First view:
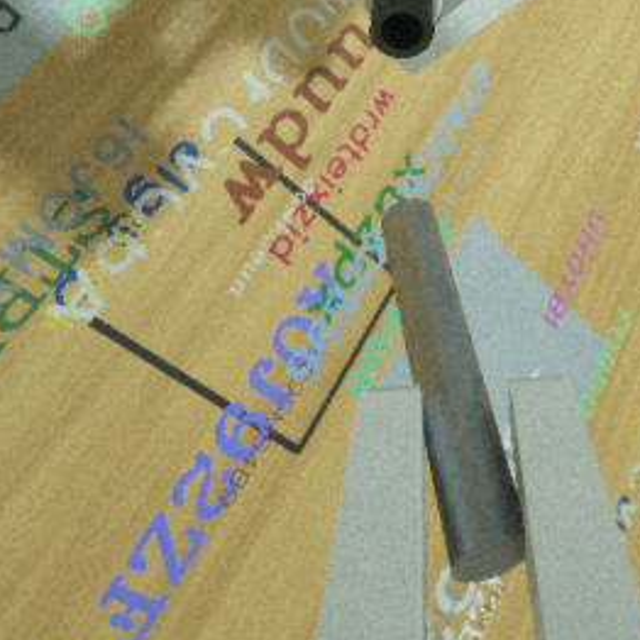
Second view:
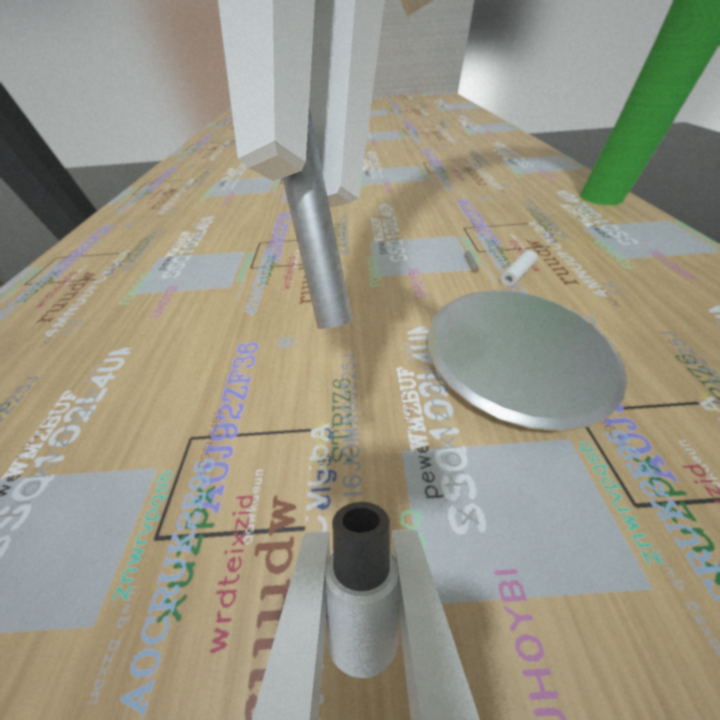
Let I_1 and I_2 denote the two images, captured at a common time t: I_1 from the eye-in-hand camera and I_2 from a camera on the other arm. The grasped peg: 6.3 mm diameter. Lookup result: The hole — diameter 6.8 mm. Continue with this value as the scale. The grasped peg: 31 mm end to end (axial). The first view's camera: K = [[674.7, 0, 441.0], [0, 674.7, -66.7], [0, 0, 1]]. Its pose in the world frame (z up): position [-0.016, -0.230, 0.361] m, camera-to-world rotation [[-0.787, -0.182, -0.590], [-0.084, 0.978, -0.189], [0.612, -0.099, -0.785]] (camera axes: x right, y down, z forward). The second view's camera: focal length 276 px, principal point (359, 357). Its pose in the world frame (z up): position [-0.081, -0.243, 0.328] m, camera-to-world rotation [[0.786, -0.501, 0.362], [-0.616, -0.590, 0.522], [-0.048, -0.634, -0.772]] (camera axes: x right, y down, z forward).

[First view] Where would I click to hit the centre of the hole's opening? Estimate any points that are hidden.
(401, 32)
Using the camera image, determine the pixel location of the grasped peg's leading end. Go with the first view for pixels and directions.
(407, 218)
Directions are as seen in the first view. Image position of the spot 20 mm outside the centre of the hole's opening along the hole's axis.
(398, 110)
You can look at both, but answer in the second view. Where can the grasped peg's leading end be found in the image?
(335, 324)
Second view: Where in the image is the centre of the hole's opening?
(361, 518)
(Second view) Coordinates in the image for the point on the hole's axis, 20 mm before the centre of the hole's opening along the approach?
(359, 410)
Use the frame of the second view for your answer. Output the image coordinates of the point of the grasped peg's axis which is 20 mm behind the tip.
(307, 199)
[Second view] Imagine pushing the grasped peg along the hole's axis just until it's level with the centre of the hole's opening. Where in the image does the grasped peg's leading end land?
(339, 513)
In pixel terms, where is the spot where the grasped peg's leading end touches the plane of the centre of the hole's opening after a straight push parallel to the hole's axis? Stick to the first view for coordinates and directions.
(410, 53)
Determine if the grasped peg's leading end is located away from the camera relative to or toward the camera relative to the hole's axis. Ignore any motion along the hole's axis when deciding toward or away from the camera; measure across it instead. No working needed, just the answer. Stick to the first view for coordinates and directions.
Away
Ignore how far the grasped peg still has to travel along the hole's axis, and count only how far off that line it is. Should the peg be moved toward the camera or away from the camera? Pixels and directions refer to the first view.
toward the camera
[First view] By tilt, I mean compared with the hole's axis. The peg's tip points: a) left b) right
a
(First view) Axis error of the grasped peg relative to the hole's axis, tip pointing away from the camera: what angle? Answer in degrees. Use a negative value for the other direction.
-4
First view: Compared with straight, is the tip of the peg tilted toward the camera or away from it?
The tip is tilted 4° toward the camera.
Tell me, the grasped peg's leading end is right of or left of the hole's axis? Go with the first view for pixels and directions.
Right
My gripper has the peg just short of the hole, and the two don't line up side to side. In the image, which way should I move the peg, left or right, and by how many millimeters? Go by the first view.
Left, 2 mm
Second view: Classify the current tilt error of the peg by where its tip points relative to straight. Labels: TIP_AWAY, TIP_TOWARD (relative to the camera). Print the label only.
TIP_AWAY
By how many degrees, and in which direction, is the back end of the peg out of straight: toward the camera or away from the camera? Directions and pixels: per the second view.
7°, toward the camera
